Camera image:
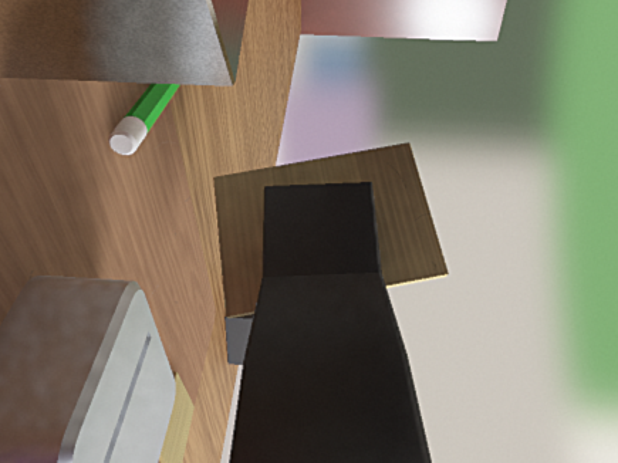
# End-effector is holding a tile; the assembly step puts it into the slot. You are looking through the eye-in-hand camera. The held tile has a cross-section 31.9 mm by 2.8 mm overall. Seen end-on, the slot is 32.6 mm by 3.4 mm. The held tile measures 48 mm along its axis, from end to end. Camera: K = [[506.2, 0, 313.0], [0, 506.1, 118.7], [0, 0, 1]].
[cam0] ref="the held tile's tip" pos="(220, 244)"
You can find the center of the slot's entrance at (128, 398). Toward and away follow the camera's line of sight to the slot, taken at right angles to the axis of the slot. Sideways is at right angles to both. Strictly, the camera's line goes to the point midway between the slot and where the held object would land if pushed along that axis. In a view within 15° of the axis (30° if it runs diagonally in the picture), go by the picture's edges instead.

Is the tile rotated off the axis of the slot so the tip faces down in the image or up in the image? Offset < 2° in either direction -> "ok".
down

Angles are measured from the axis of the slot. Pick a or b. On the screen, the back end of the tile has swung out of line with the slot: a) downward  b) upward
b

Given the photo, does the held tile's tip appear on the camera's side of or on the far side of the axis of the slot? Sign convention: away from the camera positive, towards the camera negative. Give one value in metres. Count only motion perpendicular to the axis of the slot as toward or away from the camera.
-0.0205

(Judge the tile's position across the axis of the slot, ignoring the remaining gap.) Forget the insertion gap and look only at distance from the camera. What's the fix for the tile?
Move it away from the camera.

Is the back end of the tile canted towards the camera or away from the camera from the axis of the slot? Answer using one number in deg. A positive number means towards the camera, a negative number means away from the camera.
-1

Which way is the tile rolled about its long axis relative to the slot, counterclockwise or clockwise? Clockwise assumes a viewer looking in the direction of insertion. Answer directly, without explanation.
counterclockwise

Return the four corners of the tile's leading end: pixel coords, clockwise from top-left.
(213, 177), (215, 181), (227, 318), (225, 317)

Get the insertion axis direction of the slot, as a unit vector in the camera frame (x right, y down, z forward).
[-1.00, -0.04, 0.05]

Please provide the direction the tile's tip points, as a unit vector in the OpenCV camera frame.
[-0.98, 0.17, -0.05]

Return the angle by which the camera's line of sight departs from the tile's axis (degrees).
80

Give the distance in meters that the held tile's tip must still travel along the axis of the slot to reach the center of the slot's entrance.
0.0221 m

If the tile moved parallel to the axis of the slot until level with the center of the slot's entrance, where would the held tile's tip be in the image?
(124, 238)
